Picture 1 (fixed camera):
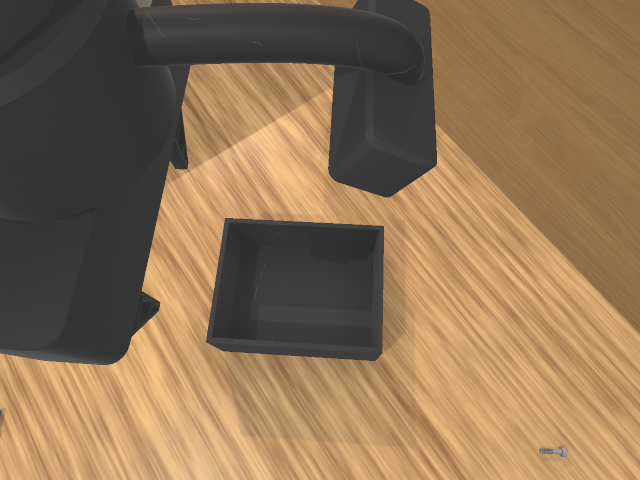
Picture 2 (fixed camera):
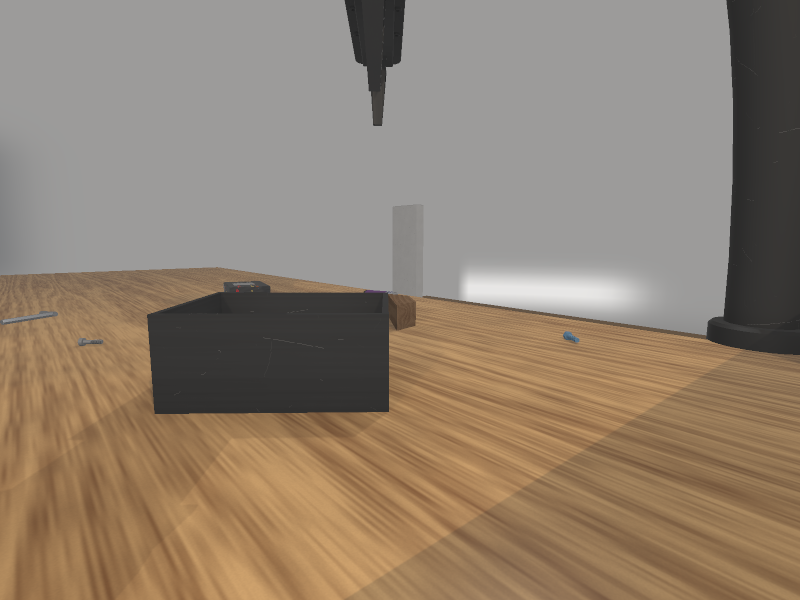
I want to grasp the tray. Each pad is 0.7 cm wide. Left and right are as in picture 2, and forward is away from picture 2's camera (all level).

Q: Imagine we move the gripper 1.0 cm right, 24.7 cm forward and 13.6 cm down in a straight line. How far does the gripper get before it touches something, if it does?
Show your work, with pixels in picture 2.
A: Path of the gripper's tip: (376, 110) to (394, 277)
Height above the table: 18.8 cm to 5.2 cm
Nothing is in the way.
Answer: All the way
